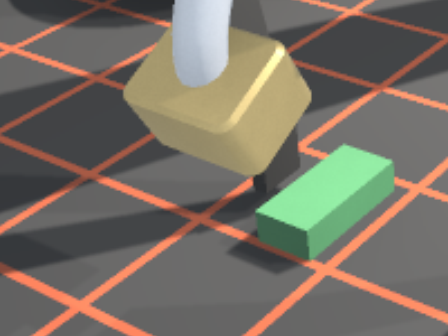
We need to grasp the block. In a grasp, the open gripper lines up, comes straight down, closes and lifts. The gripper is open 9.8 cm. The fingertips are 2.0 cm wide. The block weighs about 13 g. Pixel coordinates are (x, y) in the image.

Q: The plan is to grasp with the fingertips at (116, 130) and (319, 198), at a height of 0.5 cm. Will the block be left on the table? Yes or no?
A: Yes
